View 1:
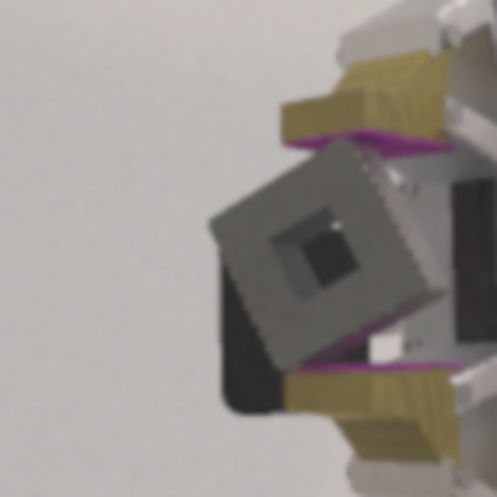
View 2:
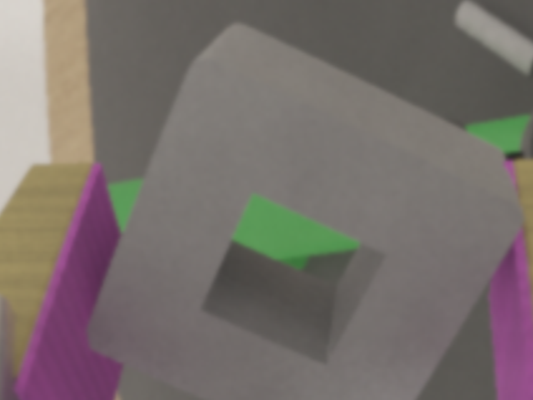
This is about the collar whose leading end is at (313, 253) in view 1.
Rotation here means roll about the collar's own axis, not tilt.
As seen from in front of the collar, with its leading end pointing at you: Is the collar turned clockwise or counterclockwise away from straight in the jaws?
counterclockwise

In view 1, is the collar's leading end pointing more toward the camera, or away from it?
toward

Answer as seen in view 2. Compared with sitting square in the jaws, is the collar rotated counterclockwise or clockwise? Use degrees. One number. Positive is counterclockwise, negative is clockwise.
-27
